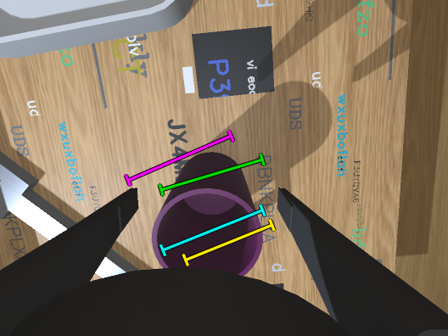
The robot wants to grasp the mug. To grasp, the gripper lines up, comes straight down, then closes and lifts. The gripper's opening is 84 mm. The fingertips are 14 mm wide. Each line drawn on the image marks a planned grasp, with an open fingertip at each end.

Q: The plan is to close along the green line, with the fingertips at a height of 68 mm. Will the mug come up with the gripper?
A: No
